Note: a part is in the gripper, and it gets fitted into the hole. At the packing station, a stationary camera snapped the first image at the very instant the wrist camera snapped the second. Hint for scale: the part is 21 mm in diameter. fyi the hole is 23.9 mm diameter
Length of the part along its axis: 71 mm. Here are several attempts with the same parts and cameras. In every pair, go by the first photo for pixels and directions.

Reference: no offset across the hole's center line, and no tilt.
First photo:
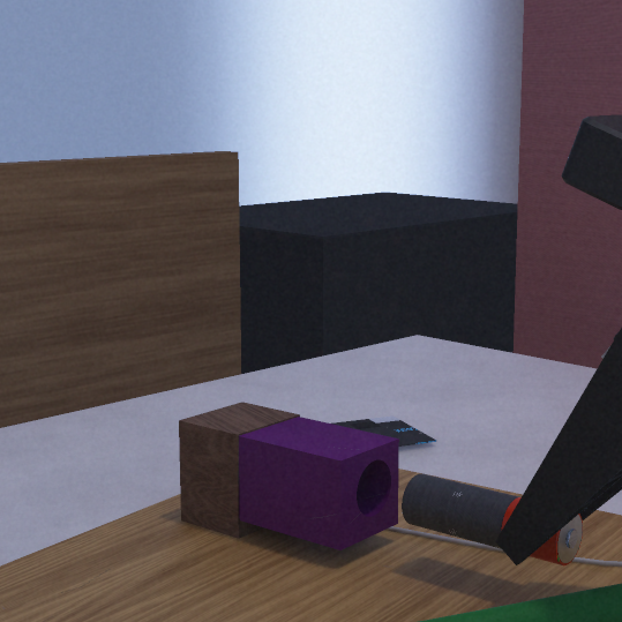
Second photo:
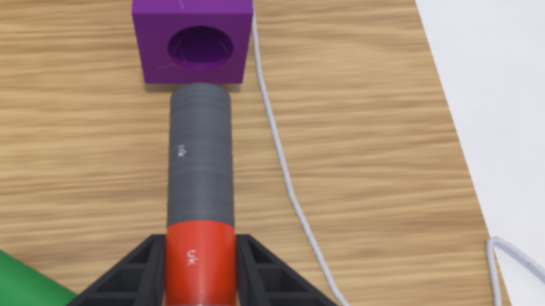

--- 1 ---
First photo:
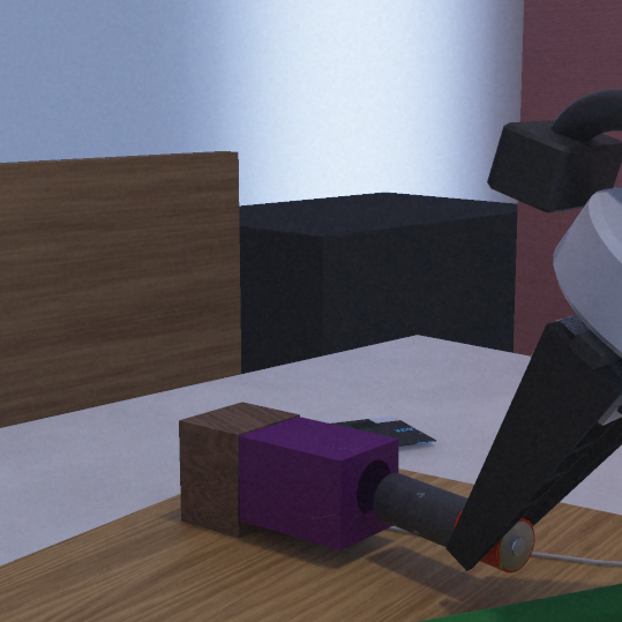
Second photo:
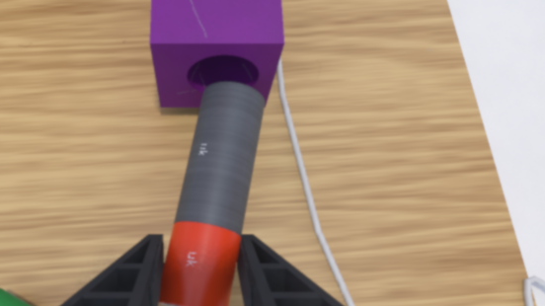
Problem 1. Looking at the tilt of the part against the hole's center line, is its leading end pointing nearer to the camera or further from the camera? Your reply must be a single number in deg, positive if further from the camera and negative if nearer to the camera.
+11
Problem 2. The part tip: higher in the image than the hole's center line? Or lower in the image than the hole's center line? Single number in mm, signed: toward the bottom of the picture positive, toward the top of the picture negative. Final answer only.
+1.8
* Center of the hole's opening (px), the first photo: (374, 488)
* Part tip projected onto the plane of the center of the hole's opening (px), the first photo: (379, 494)

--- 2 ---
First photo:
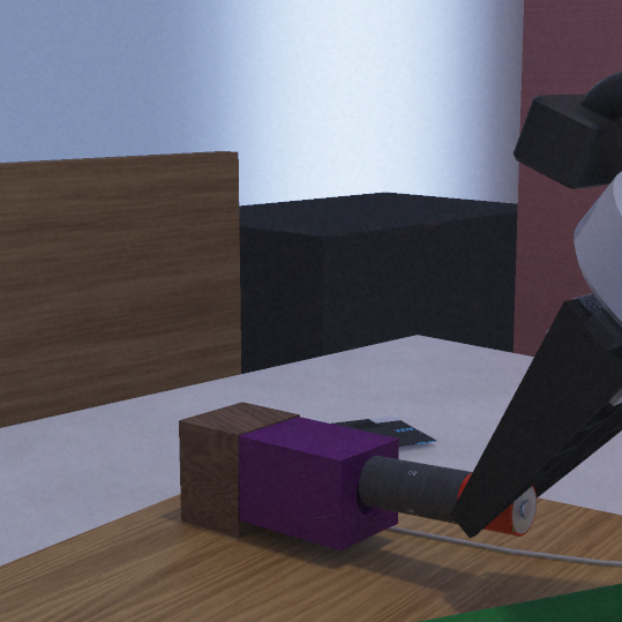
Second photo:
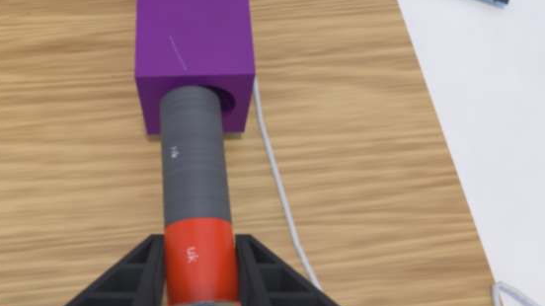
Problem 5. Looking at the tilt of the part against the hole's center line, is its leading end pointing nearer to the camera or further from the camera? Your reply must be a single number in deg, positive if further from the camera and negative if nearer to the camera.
-1
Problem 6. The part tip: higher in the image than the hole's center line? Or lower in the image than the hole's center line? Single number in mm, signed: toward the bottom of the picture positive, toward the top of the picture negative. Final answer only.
-2.7
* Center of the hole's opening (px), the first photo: (374, 488)
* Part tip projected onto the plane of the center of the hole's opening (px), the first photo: (367, 479)

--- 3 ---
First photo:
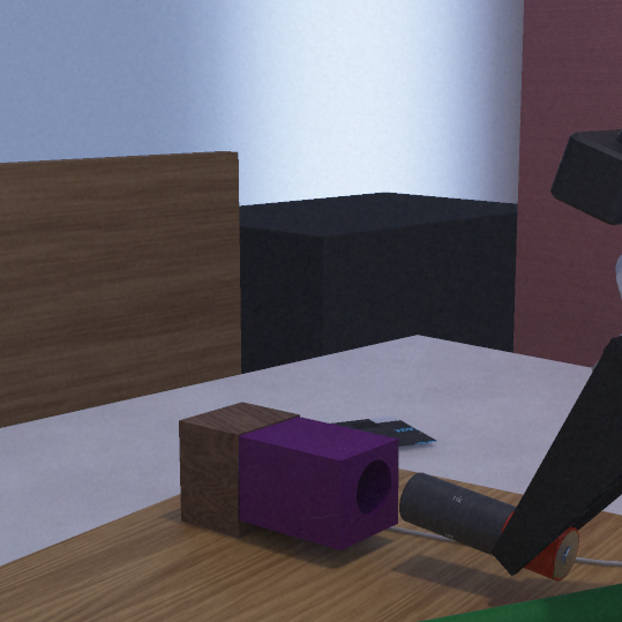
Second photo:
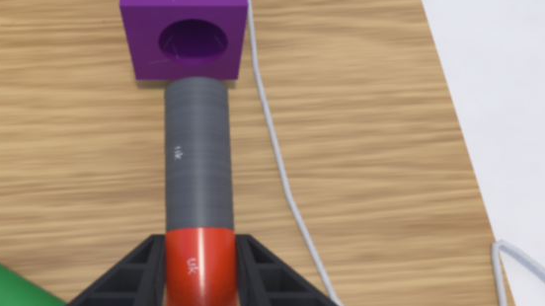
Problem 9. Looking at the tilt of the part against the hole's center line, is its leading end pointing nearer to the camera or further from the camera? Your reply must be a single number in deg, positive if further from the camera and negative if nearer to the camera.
-4
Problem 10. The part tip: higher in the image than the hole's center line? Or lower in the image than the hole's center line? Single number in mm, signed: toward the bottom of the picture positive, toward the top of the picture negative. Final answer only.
-0.6
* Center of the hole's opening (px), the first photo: (374, 488)
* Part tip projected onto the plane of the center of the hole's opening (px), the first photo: (375, 487)
